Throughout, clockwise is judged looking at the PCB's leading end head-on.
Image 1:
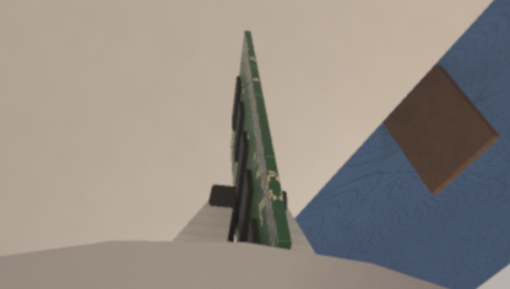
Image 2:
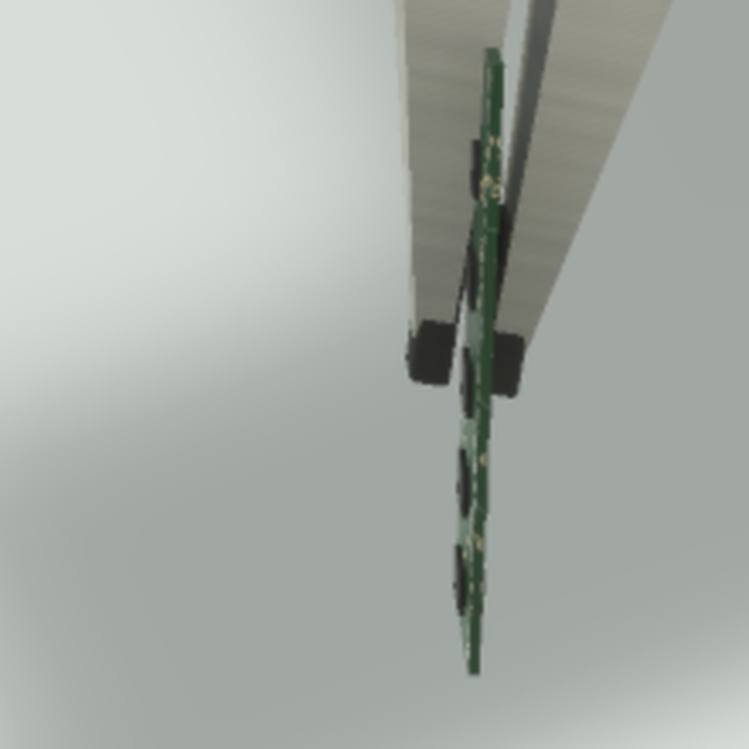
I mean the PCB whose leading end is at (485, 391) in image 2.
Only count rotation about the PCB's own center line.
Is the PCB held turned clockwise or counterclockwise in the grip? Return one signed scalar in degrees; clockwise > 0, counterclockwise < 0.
-6.3
